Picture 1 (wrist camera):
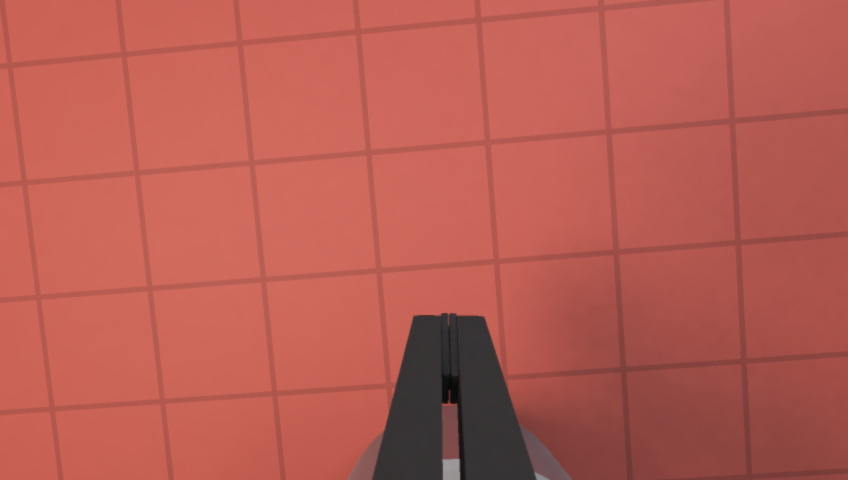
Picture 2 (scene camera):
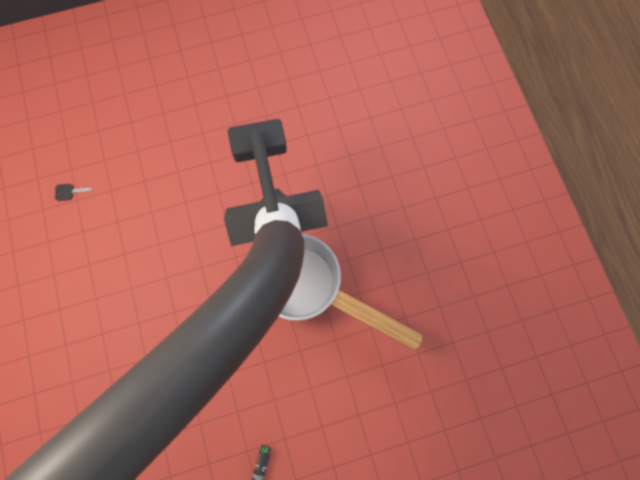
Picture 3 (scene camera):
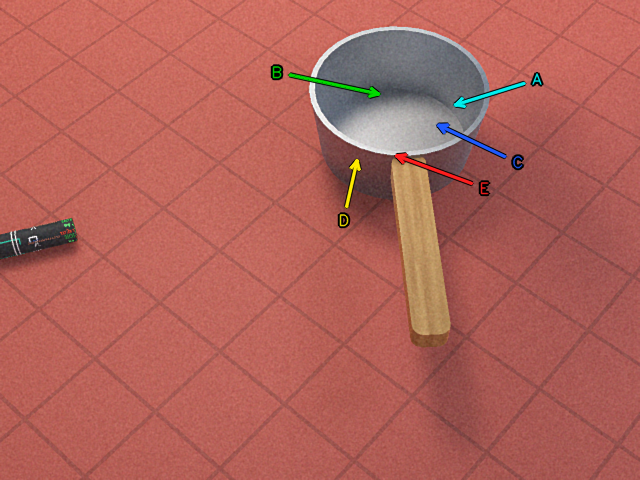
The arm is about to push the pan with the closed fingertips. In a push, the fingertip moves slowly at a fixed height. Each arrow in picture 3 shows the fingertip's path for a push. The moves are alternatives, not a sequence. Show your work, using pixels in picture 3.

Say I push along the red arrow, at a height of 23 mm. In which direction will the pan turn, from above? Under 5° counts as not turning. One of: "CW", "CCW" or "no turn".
Center of mass: [397, 132]
Path: [471, 183] to [396, 155]
Looking along the push, its line passes 22 mm left of the center of mass.
Pushing on the left turns it clockwise.
Answer: CW

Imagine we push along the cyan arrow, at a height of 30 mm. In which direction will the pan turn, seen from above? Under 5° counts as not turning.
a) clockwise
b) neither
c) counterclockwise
Center of mass: [397, 132]
Path: [524, 83] to [455, 104]
Looking along the push, its line passes 1 mm right of the center of mass.
That leaves almost no lever to turn it.
Answer: b
